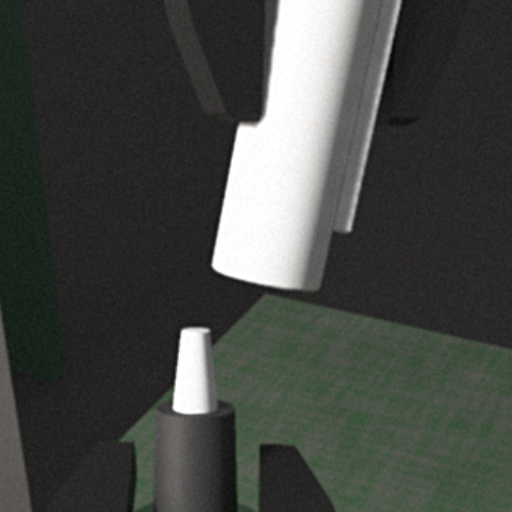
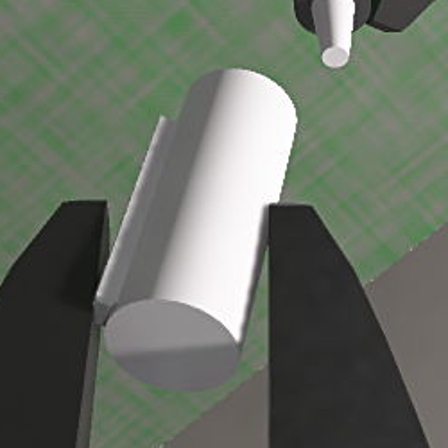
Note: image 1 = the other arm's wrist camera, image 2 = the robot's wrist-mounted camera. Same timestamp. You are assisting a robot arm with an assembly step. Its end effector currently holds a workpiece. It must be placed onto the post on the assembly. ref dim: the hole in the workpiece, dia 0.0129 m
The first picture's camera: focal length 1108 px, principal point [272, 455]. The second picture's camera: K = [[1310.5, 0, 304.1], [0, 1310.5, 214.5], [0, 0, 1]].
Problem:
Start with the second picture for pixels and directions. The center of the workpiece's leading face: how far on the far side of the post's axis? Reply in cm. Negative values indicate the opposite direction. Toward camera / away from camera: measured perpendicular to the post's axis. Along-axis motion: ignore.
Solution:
0.5

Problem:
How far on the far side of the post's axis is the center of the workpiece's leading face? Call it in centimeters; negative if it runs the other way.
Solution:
0.5

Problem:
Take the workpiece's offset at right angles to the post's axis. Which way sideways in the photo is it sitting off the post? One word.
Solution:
left

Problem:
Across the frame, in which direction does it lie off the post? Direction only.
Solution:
left

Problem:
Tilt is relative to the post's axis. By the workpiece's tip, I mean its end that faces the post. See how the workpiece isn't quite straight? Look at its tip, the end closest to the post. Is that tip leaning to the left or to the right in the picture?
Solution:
Right

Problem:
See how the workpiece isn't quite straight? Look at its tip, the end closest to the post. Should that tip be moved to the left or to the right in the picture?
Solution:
Left

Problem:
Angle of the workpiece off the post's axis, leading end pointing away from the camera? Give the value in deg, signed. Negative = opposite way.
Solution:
4
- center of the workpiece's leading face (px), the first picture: [266, 278]
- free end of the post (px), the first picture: [196, 330]
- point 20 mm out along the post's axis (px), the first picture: [196, 181]
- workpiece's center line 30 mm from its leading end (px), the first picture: [309, 64]
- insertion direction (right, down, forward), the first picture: [-0.02, 0.96, 0.29]
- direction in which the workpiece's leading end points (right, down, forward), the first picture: [-0.20, 0.94, 0.27]
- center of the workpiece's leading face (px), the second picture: [239, 113]
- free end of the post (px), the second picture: [335, 57]
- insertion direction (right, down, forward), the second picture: [-0.02, -0.73, 0.68]
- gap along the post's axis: 0.6 cm
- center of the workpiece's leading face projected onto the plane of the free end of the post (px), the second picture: [240, 85]
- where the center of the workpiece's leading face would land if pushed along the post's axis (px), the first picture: [265, 318]
